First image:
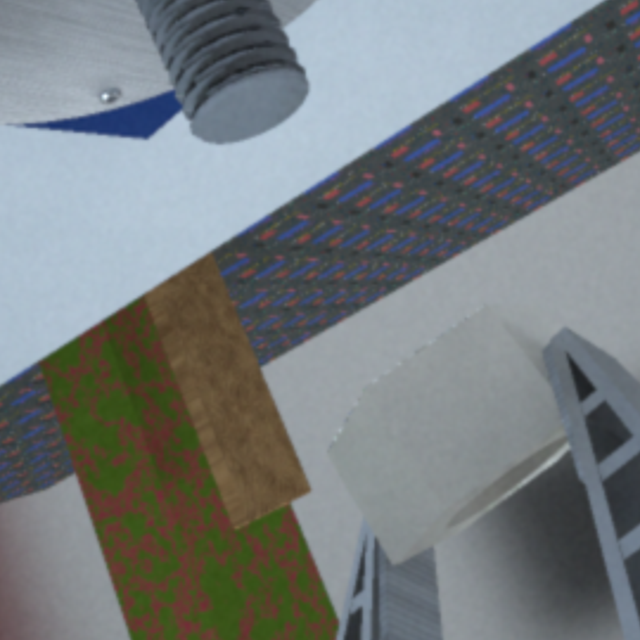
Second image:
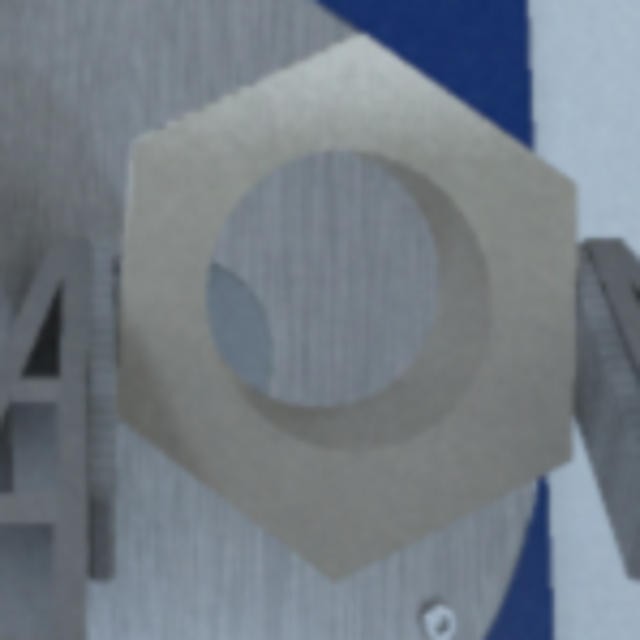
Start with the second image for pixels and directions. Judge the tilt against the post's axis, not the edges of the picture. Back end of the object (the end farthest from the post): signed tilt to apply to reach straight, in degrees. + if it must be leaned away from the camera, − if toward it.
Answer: 12.6°
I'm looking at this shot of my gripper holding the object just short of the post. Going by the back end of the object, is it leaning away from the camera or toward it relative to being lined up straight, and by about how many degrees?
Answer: Toward the camera, 12.6°
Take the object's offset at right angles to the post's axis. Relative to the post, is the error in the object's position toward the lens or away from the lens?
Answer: Toward the lens
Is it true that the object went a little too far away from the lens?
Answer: No
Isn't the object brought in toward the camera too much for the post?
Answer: Yes
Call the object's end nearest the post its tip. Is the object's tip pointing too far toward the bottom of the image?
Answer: No
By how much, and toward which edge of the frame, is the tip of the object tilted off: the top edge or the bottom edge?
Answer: 6.0° toward the top edge
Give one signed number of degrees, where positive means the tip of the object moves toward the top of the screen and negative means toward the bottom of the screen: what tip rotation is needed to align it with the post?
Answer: -6.0
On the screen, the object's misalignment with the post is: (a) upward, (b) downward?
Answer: (a) upward
